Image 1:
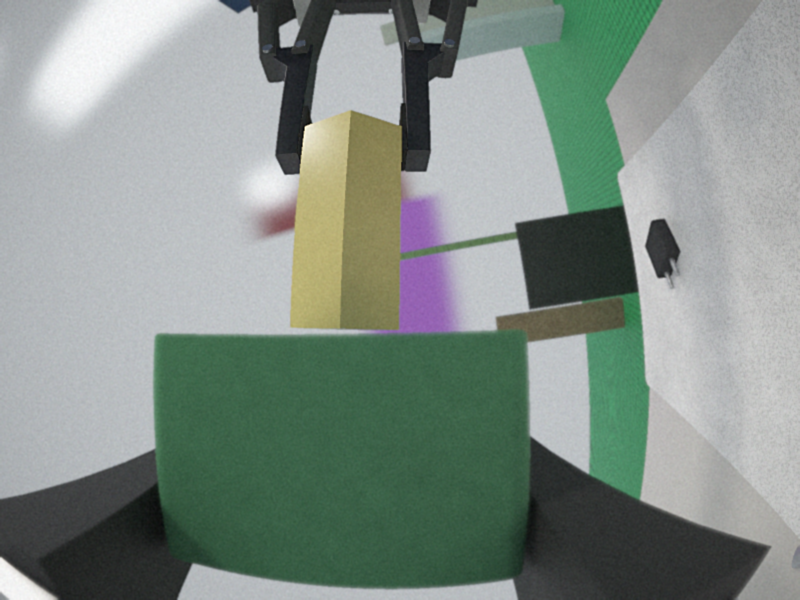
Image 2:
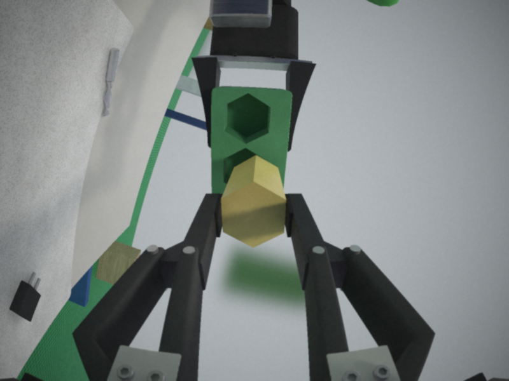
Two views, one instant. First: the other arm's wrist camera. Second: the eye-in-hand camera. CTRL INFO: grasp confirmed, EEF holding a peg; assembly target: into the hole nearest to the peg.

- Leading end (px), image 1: x=346, y=329
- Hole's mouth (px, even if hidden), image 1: x=374, y=353
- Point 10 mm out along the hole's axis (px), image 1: x=373, y=323
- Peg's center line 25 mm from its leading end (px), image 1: x=348, y=257
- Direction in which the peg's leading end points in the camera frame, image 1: [-0.01, 1.00, -0.10]
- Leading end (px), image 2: x=256, y=179
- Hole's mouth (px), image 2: x=244, y=171
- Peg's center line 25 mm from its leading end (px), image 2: x=255, y=189
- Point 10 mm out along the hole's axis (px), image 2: x=244, y=175
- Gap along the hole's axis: 8.5 mm
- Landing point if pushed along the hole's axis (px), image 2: x=255, y=175
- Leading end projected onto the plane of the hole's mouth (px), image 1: x=346, y=354
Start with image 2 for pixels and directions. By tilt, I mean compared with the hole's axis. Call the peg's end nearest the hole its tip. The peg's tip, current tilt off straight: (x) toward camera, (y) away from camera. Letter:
y
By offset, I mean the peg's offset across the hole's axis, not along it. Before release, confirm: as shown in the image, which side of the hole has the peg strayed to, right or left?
Right
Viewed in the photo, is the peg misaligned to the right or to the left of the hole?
Right
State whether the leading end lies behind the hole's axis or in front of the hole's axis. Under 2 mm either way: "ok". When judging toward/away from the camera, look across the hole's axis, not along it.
Behind
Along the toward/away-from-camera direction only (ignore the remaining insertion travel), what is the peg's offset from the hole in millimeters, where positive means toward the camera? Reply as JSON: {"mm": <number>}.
{"mm": -3.4}
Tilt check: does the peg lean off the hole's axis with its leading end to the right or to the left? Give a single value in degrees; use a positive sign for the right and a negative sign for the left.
1.8
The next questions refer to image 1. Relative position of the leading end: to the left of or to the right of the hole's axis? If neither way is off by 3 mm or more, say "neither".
Left
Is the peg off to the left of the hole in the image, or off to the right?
It's off to the left.
